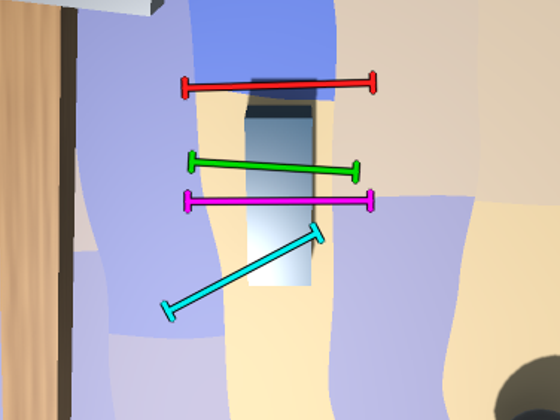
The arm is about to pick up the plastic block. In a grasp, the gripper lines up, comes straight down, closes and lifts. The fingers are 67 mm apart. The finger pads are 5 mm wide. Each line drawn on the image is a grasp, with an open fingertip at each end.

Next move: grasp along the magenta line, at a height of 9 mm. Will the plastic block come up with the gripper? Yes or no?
Yes
